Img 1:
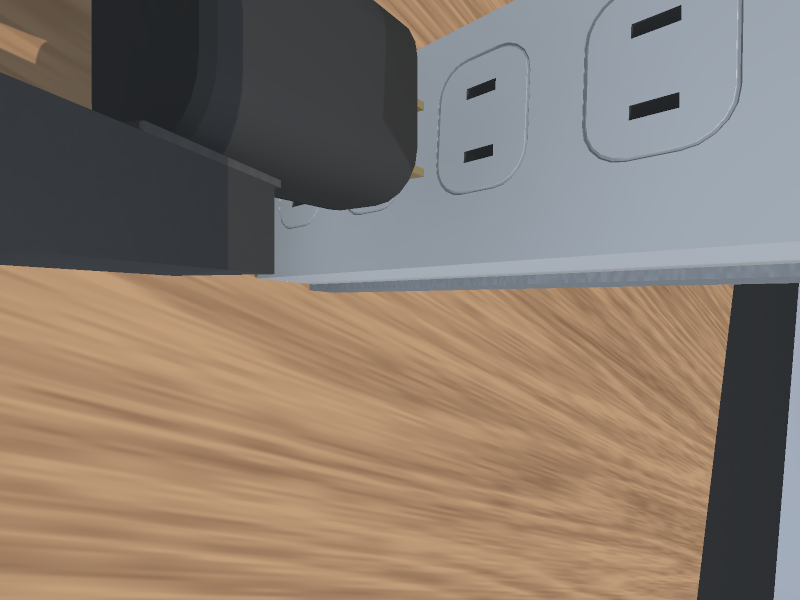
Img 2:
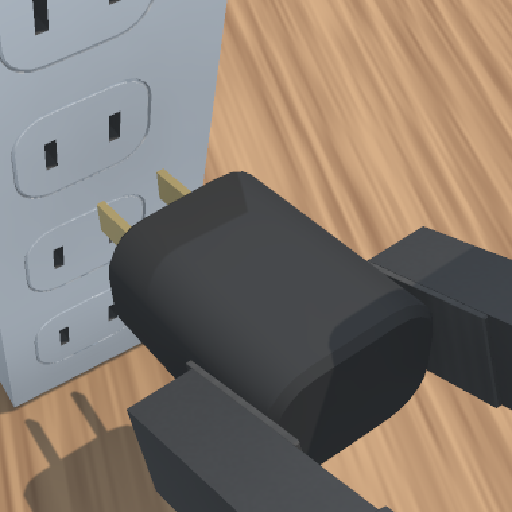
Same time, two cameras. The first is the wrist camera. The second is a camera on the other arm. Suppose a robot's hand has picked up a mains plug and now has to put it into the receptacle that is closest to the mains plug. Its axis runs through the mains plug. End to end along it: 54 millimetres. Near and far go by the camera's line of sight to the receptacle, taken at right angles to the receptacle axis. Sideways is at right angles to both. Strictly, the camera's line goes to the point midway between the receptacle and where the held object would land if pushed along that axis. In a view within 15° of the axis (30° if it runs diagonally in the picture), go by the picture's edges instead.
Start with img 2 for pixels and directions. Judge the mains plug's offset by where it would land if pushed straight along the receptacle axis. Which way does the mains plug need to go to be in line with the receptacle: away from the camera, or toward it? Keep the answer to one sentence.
It needs to go toward the camera.
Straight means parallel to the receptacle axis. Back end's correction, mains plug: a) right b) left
b
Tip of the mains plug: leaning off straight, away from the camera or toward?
Away
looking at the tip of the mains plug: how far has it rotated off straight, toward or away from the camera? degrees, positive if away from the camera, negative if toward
+10°
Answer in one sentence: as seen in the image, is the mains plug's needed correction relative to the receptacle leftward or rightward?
Its needed correction is leftward.
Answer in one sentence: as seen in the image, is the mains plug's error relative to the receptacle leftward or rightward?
Its error is rightward.
